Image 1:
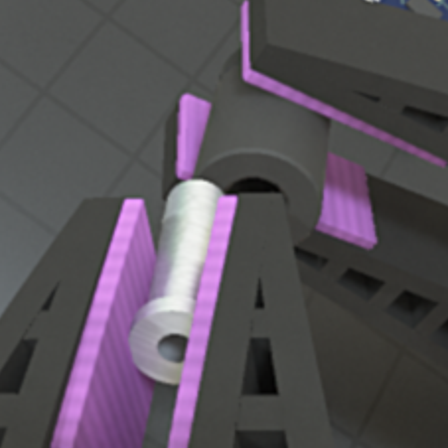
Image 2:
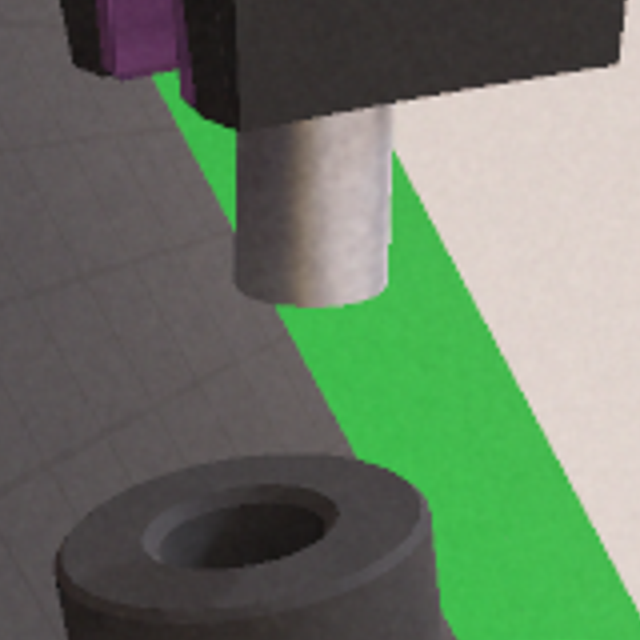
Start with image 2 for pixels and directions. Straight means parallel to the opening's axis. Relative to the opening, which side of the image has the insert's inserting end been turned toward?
Left

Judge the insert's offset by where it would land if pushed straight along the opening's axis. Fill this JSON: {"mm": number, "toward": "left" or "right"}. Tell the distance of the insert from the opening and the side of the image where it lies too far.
{"mm": 4, "toward": "right"}

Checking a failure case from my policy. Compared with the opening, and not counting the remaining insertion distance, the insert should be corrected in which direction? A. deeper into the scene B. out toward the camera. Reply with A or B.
B

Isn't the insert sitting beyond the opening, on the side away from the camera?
Yes

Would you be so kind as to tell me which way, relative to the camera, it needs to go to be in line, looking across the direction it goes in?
Toward the camera
